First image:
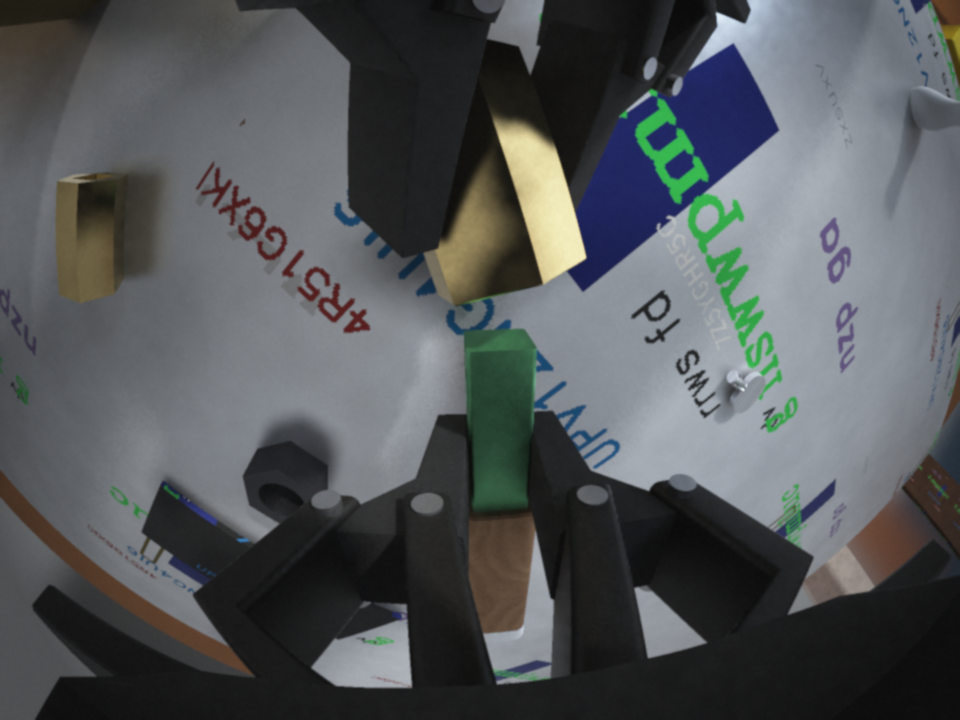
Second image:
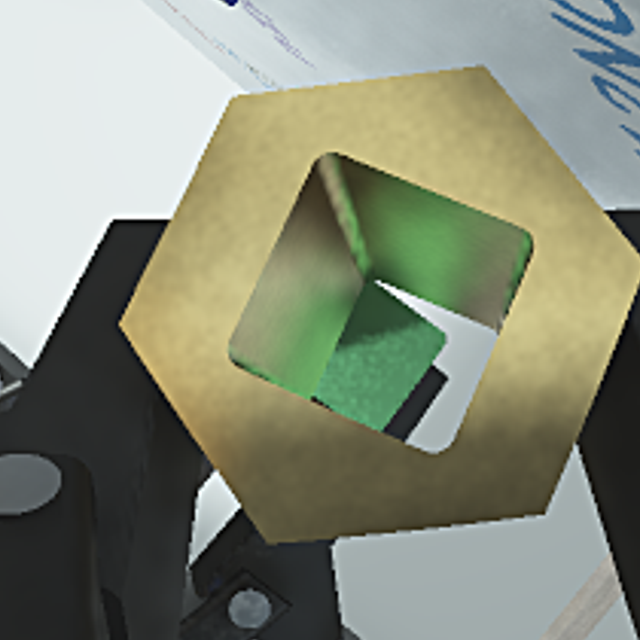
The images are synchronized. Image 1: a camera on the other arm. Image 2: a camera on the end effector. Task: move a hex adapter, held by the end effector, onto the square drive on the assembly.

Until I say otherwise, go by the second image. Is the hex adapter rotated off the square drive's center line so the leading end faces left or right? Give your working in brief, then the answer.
Leading end at (404, 371)
30 mm back along its center line: (389, 325)
If it were straight, that would be at (496, 409)
The difference has a component of 102.5 px left
At about 15.6 px/mm, that's 102.5 / 15.6 = 6.6 mm
Its back end leans asin(6.6 / 30) = 13° that way, so its leading end points right
Final answer: right

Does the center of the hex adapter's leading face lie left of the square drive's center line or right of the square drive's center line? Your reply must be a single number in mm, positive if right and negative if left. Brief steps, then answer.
Leading end at (404, 371), square drive at (362, 351)
Gap along the axis ≈ 11.8 mm
Pushed straight on, it lands at (381, 362)
Its miss has a component of 19.4 px right
Scale that way ≈ 10.09 px/mm
Offset = 19.4 / 10.09 = 1.9 mm
Final answer: +1.9

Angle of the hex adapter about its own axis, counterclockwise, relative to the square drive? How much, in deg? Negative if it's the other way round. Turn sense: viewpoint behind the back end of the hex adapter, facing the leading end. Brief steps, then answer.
Across its leading end, its midline runs from (276, 315) to (535, 426)
Matched to the square drive, that would run from (291, 290) to (521, 453)
So it's rolled about 12° counterclockwise
Final answer: +12

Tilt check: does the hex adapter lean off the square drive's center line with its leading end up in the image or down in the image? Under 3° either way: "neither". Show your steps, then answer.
Leading end at (404, 371)
30 mm back along its center line: (389, 325)
If it were straight, that would be at (496, 409)
The difference has a component of 84.7 px up in the image
At about 15.78 px/mm, that's 84.7 / 15.78 = 5.4 mm
Its back end leans asin(5.4 / 30) = 10° that way, so its leading end points down in the image
Final answer: down

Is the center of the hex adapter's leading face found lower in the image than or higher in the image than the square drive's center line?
lower
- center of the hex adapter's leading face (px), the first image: (509, 277)
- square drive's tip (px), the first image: (497, 339)
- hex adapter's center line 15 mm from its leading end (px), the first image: (485, 199)
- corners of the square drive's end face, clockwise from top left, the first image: (463, 330), (524, 328), (537, 348), (466, 352)
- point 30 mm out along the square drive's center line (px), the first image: (496, 178)
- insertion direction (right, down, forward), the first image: [0.02, 0.93, 0.37]
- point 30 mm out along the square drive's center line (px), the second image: (427, 377)
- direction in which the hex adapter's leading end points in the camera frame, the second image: [0.09, 0.36, 0.93]
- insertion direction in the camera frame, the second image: [-0.13, 0.19, 0.97]
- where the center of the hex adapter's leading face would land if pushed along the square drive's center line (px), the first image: (509, 338)
